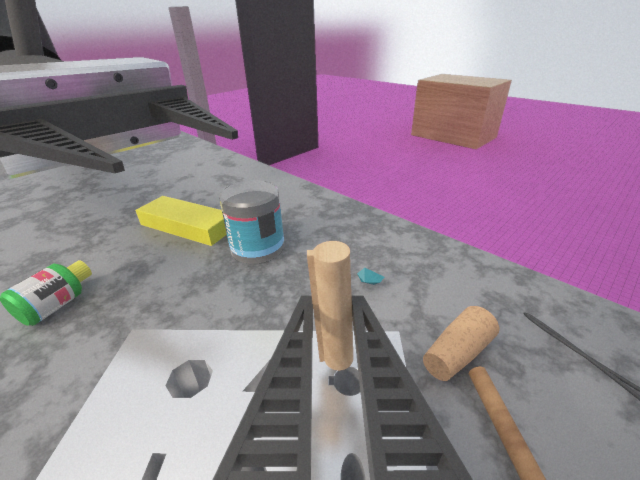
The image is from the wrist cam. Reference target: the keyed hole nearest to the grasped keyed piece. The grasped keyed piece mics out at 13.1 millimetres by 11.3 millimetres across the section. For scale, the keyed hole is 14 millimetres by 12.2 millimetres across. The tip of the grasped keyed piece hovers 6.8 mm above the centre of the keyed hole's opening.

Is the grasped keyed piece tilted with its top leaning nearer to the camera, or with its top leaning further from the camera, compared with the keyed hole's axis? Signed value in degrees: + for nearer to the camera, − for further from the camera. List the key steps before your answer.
Tip at (338, 357)
30 mm back along its center line: (334, 299)
If it were straight, that would be at (339, 300)
The difference has a component of 0.6 px further from the camera
At about 2.1 px/mm, that's 0.6 / 2.1 = 0.3 mm
Its top leans asin(0.3 / 30) = 1° that way, so its tip points nearer to the camera
So: -1

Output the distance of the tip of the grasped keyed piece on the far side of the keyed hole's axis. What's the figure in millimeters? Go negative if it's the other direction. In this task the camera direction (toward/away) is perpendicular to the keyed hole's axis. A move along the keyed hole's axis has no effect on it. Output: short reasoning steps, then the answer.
Tip at (338, 357), keyed hole at (349, 380)
Gap along the axis ≈ 6.8 mm
Pushed straight in, it lands at (338, 368)
Its miss has a component of 11.5 px further from the camera
Scale that way ≈ 2.28 px/mm
Offset = 11.5 / 2.28 = 5.0 mm
So: 5.0

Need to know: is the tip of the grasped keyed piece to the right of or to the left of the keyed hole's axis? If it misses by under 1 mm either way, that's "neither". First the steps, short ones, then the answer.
Tip at (338, 357), keyed hole at (349, 380)
Gap along the axis ≈ 6.8 mm
Pushed straight in, it lands at (338, 368)
Its miss has a component of 10.5 px to the left
Scale that way ≈ 2.58 px/mm
Offset = 10.5 / 2.58 = 4.1 mm
So: left

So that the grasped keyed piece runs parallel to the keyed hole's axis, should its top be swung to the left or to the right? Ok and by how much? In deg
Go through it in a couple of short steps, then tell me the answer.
Tip at (338, 357)
30 mm back along its center line: (334, 299)
If it were straight, that would be at (339, 300)
The difference has a component of 4.2 px to the left
At about 2.99 px/mm, that's 4.2 / 2.99 = 1.4 mm
Its top leans asin(1.4 / 30) = 3° that way, so its tip points to the right
So: right, 3 deg
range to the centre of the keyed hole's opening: 14.0 cm
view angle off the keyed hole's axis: 34 deg
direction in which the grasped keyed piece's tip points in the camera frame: [0.08, 0.83, 0.55]
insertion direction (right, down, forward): [0.03, 0.83, 0.56]
